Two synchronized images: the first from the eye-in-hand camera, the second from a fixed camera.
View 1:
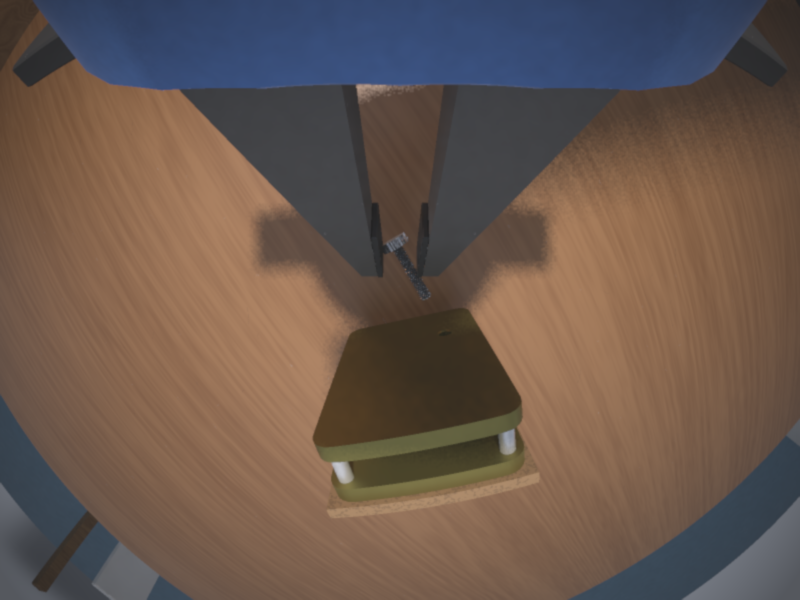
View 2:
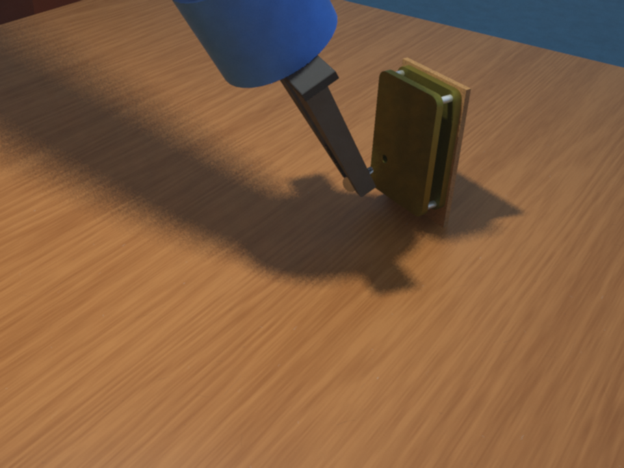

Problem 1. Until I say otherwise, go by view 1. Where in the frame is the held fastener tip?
(426, 297)
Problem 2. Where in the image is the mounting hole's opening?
(444, 332)
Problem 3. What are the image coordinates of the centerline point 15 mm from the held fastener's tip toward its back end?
(409, 267)
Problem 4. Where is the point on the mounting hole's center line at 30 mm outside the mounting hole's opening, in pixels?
(431, 267)
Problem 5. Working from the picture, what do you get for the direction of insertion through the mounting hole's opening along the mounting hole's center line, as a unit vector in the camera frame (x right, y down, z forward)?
[0.22, 0.94, 0.26]
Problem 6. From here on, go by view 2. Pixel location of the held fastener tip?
(370, 169)
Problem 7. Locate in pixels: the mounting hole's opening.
(384, 158)
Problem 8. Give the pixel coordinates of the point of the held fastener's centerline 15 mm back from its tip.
(359, 177)
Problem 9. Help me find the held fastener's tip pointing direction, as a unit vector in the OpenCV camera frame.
[0.60, -0.43, 0.67]
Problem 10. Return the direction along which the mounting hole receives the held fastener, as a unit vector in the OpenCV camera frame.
[0.82, -0.29, 0.50]
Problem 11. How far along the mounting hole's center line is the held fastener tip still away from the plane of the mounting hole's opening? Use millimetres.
17 mm
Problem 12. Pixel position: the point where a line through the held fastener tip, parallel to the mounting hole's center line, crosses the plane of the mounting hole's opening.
(388, 164)
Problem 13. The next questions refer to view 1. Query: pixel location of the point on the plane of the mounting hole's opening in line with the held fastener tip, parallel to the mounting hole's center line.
(433, 333)
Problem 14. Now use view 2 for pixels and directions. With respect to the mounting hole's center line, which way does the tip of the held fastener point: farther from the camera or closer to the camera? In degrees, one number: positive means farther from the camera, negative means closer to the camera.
14
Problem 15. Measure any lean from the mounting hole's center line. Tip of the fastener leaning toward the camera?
No
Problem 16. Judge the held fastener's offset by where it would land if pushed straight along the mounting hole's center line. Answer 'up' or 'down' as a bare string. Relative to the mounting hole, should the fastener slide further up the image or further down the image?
up
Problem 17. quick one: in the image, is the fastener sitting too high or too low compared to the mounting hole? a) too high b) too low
b
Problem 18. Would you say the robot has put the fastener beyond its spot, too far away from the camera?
No
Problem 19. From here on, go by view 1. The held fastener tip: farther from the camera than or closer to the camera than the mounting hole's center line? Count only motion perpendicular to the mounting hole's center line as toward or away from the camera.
farther
